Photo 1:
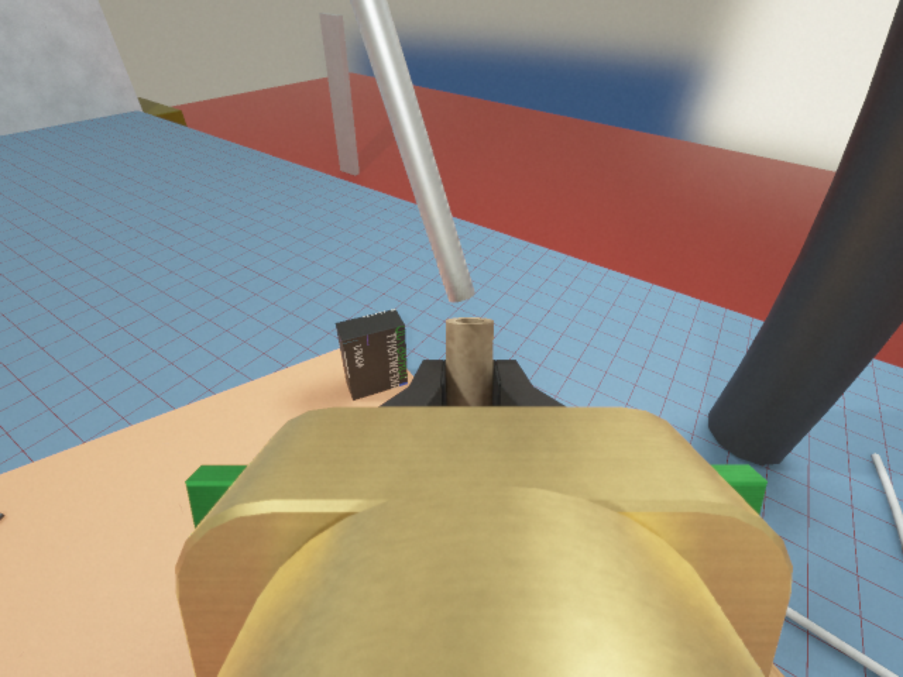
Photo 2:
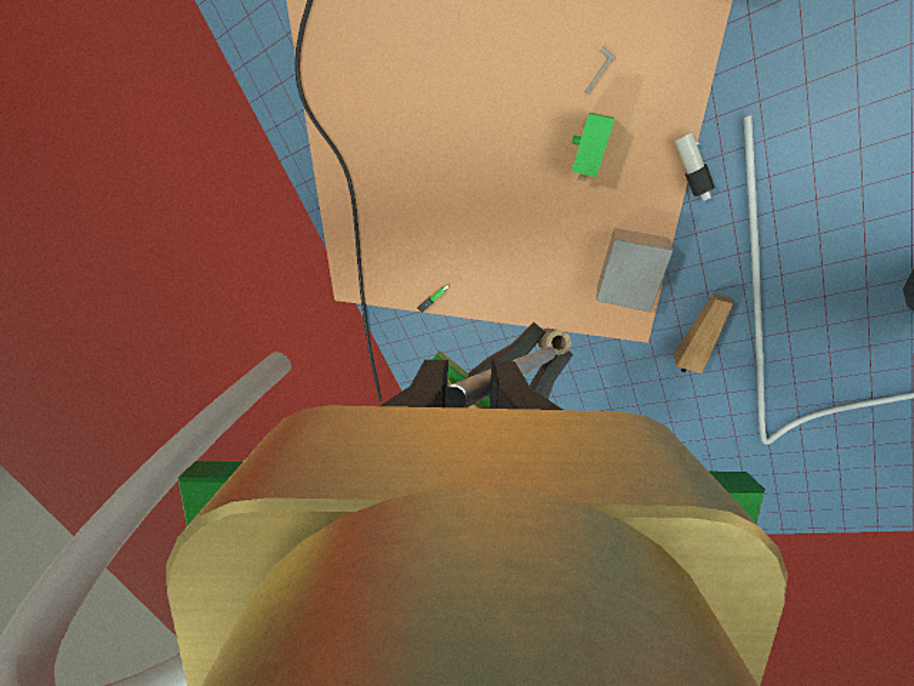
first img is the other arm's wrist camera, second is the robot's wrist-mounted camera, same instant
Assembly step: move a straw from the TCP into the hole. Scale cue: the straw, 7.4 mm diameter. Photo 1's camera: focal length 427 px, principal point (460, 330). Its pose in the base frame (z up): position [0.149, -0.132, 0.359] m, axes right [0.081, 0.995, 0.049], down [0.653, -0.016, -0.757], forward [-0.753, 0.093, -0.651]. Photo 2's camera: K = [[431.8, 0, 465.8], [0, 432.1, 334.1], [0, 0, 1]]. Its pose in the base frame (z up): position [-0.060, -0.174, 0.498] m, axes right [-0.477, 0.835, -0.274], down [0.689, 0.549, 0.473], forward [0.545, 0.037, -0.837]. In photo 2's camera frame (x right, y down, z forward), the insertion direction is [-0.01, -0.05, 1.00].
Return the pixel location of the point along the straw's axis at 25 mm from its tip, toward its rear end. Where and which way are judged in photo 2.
(539, 357)
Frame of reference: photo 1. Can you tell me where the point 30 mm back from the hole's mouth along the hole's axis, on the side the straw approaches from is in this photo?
(470, 215)
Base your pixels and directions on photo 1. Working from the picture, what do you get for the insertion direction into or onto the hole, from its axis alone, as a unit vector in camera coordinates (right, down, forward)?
[0.00, 0.98, 0.17]
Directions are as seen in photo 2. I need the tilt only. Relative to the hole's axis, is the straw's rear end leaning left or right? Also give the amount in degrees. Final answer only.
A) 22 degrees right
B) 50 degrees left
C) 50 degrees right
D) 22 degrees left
D
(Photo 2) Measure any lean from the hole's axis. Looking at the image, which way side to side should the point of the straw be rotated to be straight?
Left
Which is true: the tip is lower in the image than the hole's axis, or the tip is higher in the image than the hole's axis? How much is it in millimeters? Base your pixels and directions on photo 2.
5.3 mm lower
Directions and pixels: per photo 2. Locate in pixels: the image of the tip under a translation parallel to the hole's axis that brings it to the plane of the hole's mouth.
(546, 351)
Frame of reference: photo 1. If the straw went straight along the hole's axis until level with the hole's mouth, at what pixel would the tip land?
(461, 325)
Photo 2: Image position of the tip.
(548, 353)
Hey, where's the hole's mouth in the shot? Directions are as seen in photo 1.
(469, 320)
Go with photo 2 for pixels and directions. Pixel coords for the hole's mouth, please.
(558, 342)
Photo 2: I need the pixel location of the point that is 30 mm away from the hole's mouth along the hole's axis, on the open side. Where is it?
(572, 346)
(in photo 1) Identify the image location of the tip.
(461, 296)
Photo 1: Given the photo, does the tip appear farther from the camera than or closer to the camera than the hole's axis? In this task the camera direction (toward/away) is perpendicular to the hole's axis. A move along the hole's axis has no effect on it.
closer
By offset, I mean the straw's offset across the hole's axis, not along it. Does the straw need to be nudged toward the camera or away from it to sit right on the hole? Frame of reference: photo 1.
Away from it
